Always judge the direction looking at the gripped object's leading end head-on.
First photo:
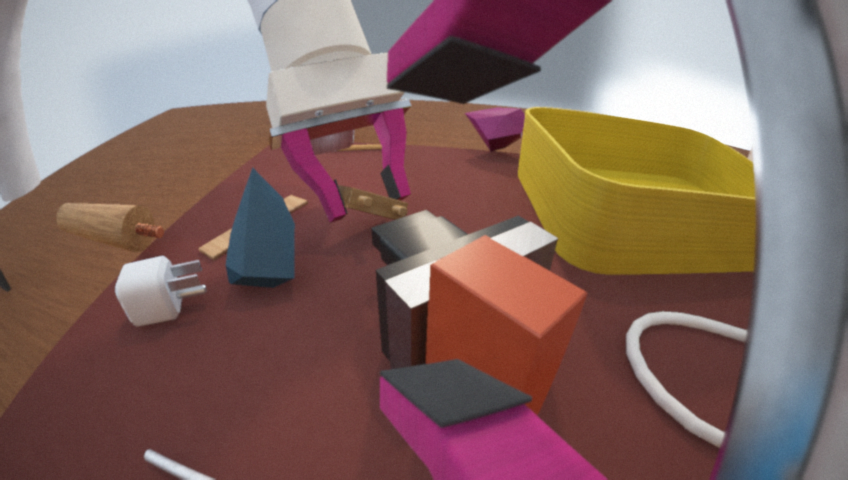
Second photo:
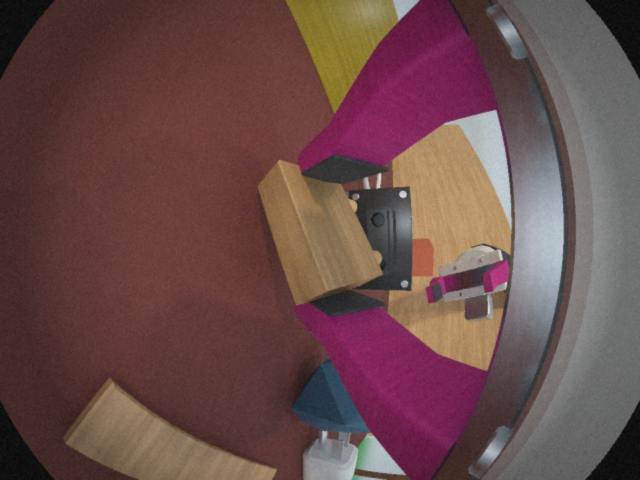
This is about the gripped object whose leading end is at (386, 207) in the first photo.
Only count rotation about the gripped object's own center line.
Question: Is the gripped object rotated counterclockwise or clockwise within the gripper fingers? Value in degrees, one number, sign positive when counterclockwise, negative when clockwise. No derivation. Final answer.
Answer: -30
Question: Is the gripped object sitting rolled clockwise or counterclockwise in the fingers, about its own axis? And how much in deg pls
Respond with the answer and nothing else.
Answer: clockwise, 30°
